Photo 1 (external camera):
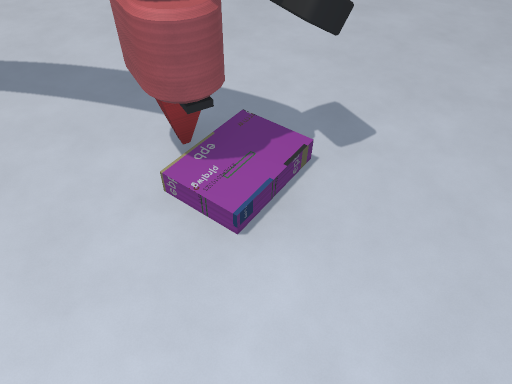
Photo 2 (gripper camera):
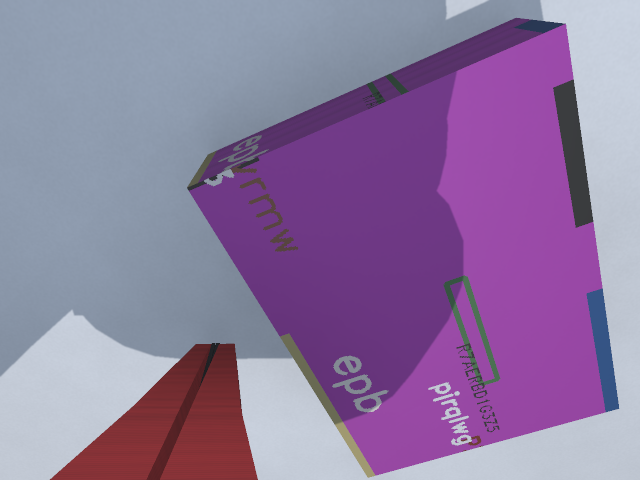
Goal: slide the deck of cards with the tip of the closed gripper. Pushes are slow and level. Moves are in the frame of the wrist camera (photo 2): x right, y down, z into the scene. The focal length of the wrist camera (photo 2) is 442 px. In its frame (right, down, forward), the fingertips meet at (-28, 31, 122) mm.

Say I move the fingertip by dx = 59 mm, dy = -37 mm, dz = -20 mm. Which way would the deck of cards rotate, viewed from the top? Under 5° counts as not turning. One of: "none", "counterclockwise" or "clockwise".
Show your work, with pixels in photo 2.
The push goes from (217, 351) to (452, 211).
In photo 2, it goes mostly right.
The center of mass is at (428, 290). Projected to the push's height, it's at (423, 278).
The push's line passes above the center of mass.
Pushing right, above the center of mass, turns it clockwise.
Answer: clockwise

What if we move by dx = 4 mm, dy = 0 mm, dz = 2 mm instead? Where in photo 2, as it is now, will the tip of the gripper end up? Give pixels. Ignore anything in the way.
(232, 349)
